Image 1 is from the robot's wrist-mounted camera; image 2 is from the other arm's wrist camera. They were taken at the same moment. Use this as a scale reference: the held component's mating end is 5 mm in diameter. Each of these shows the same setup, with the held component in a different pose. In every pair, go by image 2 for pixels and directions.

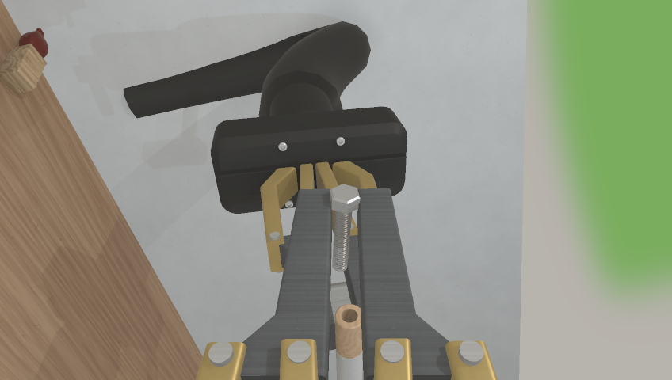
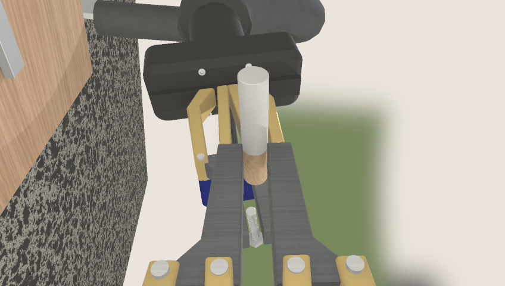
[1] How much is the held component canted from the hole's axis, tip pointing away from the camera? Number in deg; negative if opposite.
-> 0
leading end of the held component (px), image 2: [250, 210]

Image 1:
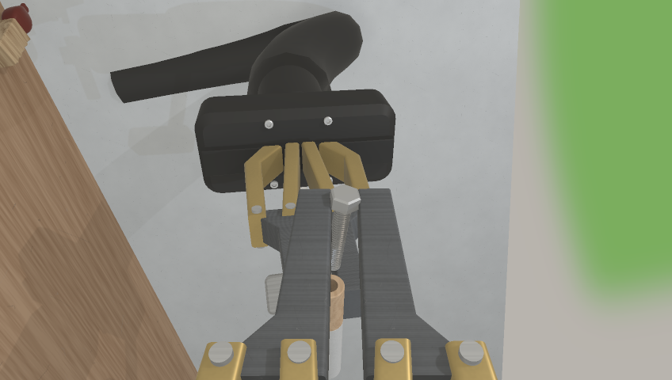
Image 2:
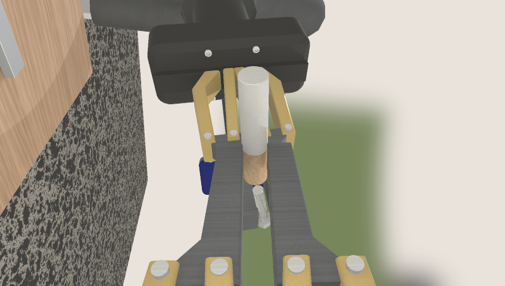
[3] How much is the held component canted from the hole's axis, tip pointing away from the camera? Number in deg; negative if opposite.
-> -1
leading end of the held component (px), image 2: [257, 189]

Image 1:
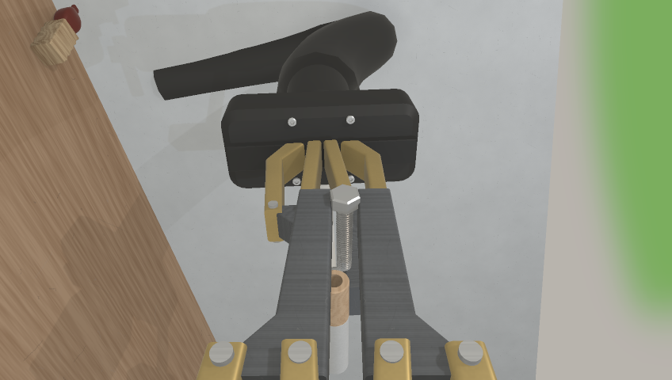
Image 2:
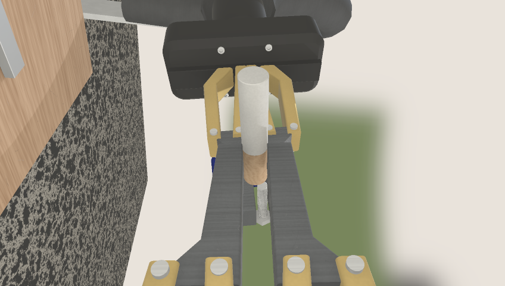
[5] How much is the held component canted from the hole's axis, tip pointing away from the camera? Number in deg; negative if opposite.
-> 0
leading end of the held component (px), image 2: [262, 185]
